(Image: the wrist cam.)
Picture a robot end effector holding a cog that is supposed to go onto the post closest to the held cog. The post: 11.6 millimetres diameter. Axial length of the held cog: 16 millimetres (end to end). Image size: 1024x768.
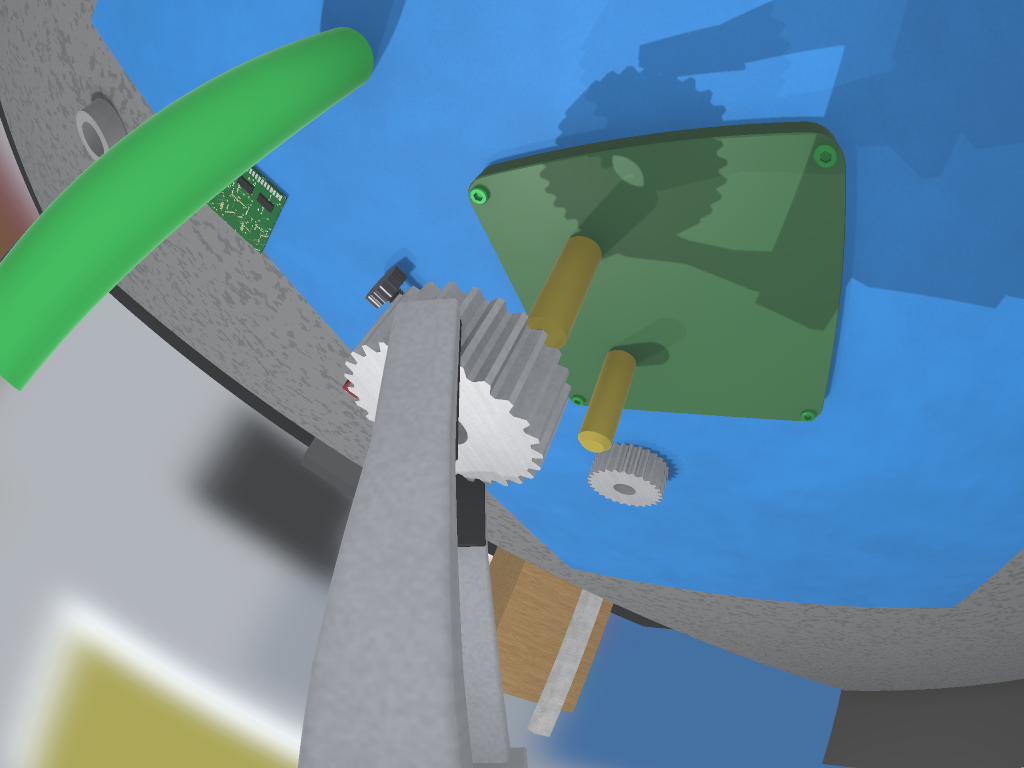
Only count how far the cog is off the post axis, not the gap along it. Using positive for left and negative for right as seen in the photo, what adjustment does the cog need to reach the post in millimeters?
-11.2 mm
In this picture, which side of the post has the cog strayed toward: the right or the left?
It has strayed toward the left.
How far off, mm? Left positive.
11.2 mm
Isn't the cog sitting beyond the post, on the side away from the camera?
No
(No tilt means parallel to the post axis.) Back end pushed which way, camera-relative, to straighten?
Away from the camera.
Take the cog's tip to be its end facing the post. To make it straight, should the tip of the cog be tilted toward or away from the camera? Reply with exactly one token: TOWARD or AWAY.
TOWARD
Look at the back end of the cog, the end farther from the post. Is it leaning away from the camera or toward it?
Toward it
